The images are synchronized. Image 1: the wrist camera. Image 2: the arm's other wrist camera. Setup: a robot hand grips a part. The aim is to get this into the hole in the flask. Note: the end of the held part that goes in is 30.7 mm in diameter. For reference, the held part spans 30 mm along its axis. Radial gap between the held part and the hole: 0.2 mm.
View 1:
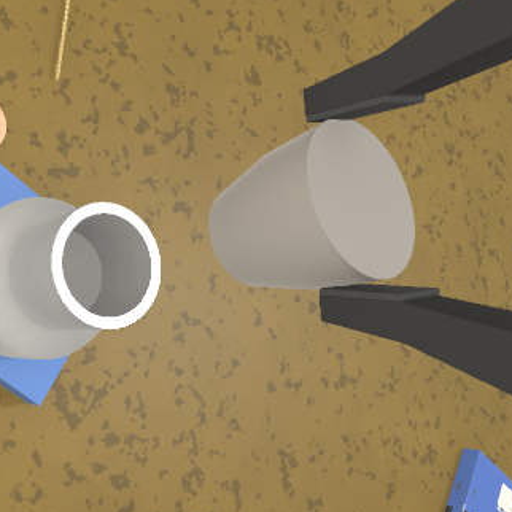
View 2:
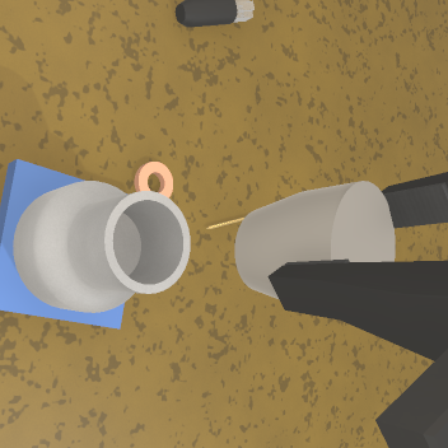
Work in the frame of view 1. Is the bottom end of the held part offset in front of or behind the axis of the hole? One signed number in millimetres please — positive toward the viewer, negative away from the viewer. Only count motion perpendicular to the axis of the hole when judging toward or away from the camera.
-5.7

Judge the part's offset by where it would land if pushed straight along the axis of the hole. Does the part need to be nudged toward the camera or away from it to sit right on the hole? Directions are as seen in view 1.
Toward it

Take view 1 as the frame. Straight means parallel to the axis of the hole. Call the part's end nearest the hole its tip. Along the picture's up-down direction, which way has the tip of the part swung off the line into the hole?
Downward

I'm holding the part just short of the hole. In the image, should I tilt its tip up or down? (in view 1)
Up

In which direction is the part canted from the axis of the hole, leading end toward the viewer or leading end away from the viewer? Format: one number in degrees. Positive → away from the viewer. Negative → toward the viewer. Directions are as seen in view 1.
-6.1

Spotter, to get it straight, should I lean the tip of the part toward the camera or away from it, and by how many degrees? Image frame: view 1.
Away from the camera, 6.1°
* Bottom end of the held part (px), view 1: [245, 237]
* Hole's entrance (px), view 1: [108, 264]
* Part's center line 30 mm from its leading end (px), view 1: [363, 196]
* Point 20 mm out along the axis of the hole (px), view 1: [147, 257]
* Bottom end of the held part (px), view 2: [260, 250]
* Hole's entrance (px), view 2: [149, 242]
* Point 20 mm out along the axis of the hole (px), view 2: [182, 239]
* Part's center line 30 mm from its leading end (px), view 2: [365, 249]
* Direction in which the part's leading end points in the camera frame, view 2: [-0.63, -0.03, 0.77]
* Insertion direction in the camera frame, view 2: [-0.51, -0.01, 0.86]
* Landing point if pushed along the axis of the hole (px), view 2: [157, 254]
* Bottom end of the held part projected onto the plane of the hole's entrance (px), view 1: [124, 260]

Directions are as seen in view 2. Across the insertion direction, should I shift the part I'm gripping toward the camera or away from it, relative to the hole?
I should shift it toward the camera.

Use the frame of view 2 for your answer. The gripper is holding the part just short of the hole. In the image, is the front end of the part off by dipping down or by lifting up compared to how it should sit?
up

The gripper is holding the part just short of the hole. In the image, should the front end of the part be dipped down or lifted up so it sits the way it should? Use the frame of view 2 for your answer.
down
